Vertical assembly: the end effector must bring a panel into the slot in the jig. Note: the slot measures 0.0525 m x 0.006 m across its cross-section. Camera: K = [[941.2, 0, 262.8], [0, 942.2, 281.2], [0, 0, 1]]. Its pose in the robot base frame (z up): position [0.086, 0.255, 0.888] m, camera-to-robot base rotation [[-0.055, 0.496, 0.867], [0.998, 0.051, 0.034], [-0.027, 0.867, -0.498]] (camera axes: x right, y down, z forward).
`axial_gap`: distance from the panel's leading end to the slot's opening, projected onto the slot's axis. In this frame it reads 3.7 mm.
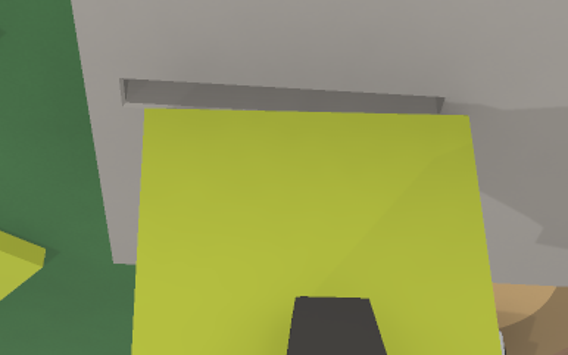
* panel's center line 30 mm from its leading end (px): (313, 285)

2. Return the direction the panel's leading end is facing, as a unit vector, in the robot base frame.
[-0.05, -0.04, -1.00]

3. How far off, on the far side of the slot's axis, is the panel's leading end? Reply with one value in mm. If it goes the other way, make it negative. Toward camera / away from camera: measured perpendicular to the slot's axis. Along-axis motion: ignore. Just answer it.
0

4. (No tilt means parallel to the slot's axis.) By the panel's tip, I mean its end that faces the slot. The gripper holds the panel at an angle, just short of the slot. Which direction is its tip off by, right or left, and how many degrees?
Left, 2 degrees

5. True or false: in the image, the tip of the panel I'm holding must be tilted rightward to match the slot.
True

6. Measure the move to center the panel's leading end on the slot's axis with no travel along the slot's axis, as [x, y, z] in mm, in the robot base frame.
[0.0, -3.8, 0.0]

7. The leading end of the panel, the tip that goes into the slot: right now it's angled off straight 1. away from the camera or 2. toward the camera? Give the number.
2
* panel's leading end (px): (306, 121)
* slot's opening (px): (283, 102)
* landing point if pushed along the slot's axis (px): (306, 103)
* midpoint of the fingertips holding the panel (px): (324, 322)
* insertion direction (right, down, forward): [0.03, -0.87, 0.50]
